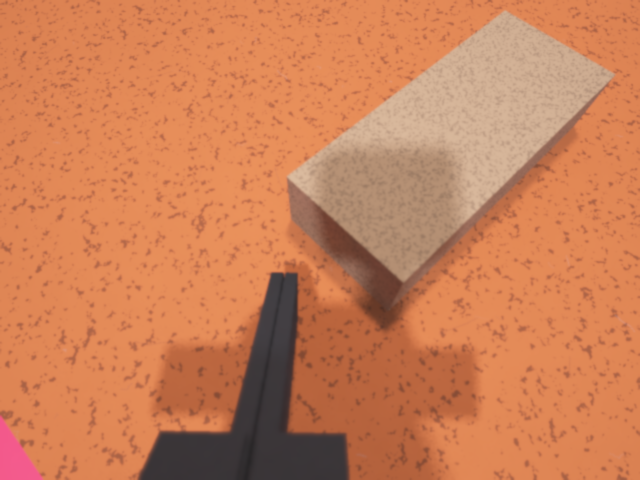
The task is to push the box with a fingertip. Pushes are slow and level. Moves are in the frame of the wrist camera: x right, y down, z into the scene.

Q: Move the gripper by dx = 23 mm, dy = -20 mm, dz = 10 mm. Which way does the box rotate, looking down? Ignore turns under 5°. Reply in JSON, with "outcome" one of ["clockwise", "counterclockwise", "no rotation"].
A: {"outcome": "no rotation"}
